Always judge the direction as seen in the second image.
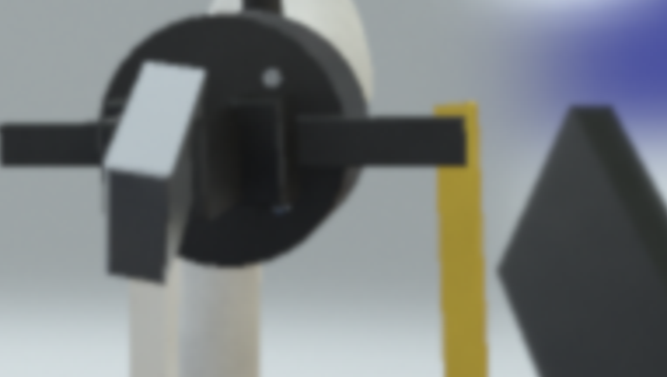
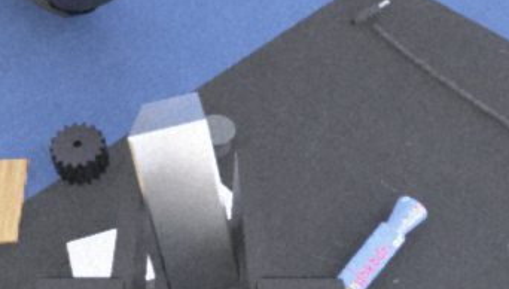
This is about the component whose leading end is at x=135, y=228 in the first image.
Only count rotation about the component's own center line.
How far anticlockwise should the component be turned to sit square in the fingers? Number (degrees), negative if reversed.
-13
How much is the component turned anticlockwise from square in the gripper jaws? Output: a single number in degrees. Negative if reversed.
+13
